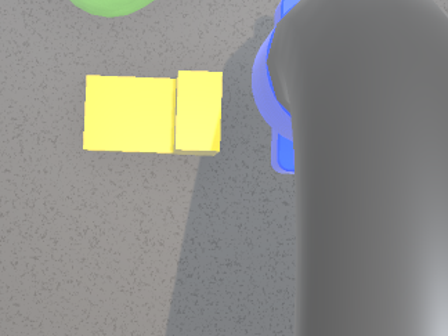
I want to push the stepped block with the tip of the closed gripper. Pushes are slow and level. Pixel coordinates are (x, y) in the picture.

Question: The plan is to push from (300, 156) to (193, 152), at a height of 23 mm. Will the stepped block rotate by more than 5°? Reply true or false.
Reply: true
